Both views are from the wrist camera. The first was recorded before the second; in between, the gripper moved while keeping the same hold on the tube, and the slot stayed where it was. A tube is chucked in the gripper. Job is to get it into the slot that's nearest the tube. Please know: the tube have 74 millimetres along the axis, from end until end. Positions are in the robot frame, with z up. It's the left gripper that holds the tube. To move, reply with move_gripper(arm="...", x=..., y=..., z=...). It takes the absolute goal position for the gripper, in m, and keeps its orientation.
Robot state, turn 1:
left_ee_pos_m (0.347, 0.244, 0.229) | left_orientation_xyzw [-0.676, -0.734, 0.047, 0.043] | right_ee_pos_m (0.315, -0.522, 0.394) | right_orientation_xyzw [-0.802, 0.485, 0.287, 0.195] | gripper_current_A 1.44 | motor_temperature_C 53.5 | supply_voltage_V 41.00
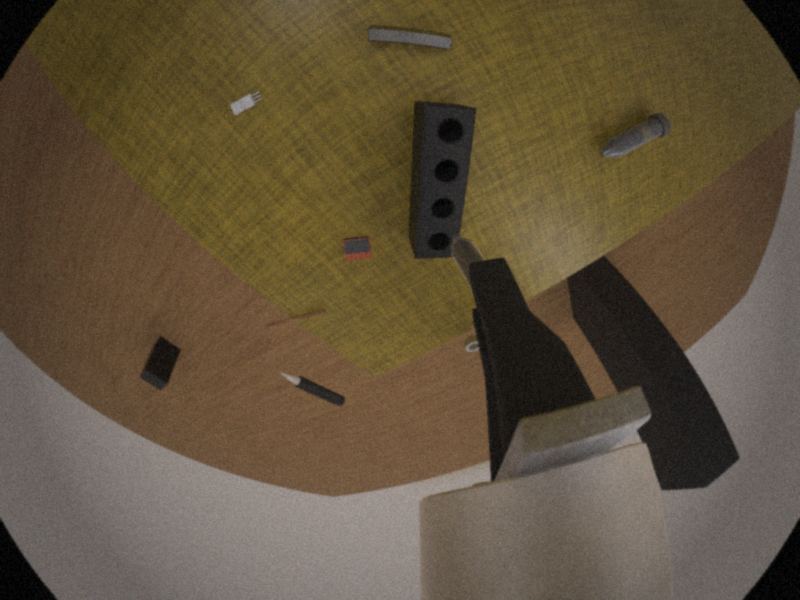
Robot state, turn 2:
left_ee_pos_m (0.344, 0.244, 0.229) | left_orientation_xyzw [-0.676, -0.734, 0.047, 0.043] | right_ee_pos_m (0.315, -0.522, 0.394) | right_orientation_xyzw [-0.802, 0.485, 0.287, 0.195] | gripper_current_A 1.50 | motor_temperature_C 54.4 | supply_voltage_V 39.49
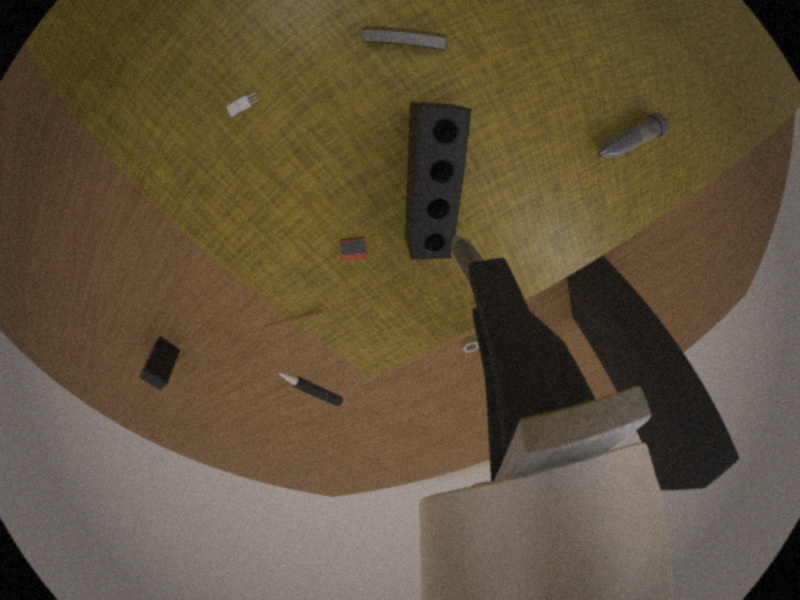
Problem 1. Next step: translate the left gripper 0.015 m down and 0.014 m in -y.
move_gripper(arm="left", x=0.344, y=0.230, z=0.214)
